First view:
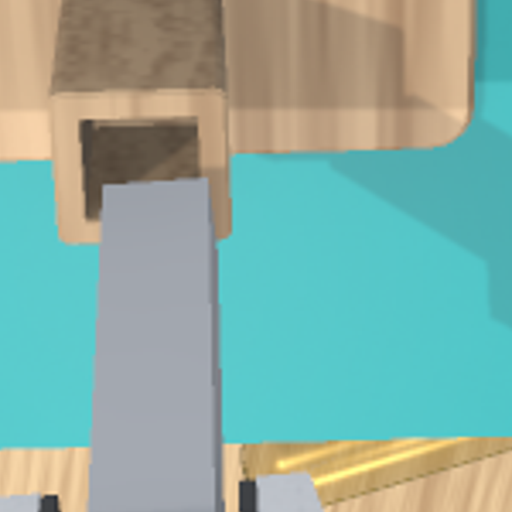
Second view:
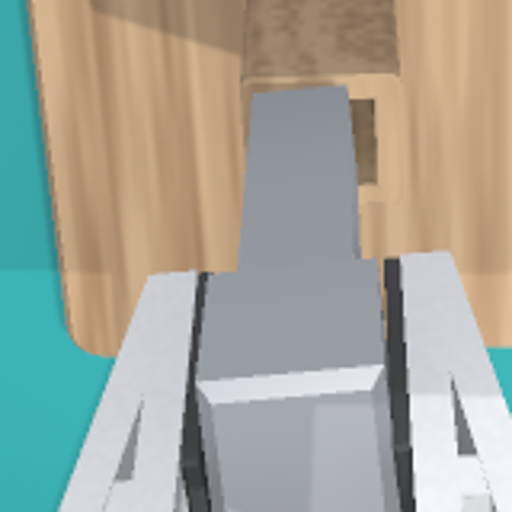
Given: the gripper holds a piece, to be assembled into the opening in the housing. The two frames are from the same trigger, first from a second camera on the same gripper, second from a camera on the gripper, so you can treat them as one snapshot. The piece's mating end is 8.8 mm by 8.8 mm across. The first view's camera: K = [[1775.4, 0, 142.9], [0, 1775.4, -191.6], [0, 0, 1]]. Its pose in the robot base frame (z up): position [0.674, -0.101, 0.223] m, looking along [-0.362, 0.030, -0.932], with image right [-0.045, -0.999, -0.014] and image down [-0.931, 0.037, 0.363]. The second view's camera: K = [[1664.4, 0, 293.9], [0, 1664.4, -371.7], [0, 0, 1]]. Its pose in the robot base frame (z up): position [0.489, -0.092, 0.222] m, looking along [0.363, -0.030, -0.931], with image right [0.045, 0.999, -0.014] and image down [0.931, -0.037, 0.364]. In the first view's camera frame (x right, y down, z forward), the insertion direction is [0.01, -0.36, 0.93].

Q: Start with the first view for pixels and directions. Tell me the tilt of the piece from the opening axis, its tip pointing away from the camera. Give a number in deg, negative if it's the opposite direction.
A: -12
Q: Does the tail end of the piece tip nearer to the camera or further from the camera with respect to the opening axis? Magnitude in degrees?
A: 12° further
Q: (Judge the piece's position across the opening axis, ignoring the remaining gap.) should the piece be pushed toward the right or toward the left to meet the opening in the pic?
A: toward the left
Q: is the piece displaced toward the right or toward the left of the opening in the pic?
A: toward the right
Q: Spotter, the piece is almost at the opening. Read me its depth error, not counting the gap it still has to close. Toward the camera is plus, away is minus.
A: -3.1 mm
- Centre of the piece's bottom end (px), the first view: (161, 218)
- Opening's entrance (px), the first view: (141, 170)
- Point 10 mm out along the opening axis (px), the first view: (139, 239)
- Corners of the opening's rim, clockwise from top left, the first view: (79, 121), (197, 117), (201, 218), (86, 221)
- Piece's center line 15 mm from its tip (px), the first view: (159, 363)
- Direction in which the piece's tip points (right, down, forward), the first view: [0.02, -0.55, 0.83]
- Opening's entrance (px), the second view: (323, 144)
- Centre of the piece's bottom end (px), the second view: (305, 133)
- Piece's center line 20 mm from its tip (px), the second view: (303, 246)
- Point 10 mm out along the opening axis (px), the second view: (323, 217)
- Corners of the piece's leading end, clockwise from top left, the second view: (252, 93), (347, 84), (357, 172), (263, 182)
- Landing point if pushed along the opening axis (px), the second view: (305, 116)
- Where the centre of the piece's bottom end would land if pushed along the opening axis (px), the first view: (161, 202)
